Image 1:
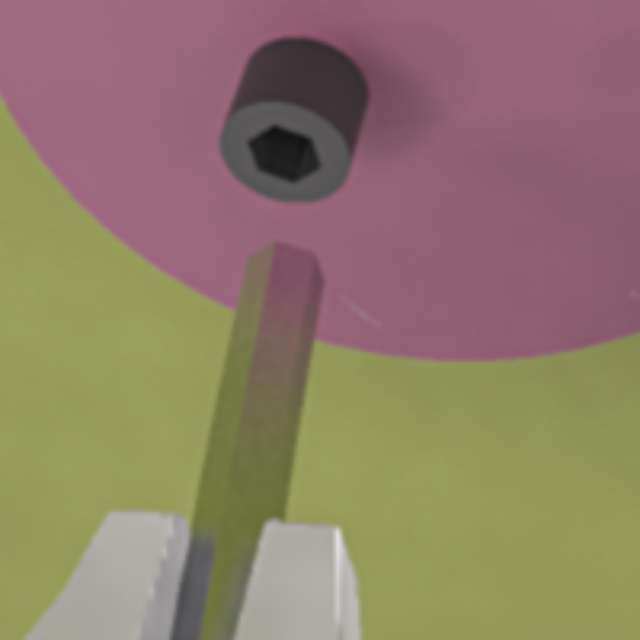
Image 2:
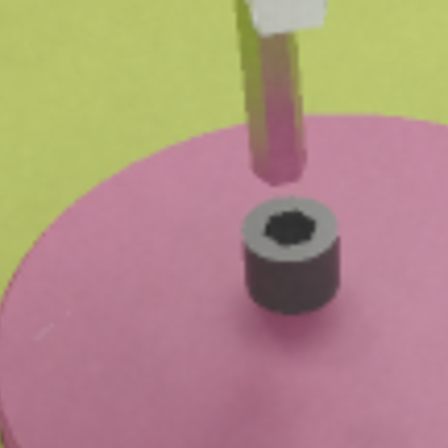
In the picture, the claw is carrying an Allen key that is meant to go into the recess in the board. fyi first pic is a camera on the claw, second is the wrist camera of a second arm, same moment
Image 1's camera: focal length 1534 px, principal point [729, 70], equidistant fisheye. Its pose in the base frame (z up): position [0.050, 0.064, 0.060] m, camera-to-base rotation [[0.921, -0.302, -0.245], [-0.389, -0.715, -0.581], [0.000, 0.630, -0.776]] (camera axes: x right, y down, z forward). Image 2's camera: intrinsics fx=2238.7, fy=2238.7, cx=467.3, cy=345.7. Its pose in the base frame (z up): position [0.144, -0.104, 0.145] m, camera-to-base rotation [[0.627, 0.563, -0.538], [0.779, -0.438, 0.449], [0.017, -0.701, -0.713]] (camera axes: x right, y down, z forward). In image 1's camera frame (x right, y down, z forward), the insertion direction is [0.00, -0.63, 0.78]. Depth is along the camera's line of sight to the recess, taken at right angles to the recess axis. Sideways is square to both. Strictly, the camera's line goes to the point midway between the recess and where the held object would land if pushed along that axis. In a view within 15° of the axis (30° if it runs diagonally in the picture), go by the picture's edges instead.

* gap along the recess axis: 11.2 mm
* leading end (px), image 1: [287, 264]
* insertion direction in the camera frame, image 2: [-0.02, 0.70, 0.71]
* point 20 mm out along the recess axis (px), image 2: [283, 92]
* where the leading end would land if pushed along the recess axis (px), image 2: [284, 244]
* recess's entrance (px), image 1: [284, 154]
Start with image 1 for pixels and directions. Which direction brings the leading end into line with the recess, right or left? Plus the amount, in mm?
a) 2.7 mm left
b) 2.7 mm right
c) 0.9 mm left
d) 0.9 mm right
a
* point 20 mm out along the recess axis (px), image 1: [228, 338]
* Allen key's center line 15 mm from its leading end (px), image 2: [270, 68]
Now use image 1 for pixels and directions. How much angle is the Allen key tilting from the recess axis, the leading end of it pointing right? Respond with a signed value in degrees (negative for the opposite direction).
-3
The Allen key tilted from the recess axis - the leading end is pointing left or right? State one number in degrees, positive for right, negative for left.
-3
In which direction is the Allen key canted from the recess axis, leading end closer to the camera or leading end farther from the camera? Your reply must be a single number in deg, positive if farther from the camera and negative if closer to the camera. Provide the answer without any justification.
-1
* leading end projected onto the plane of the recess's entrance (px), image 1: [315, 166]
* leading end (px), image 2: [279, 170]
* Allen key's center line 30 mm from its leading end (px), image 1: [224, 606]
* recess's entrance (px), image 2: [290, 228]
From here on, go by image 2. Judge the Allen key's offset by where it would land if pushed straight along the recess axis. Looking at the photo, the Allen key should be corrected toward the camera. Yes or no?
No
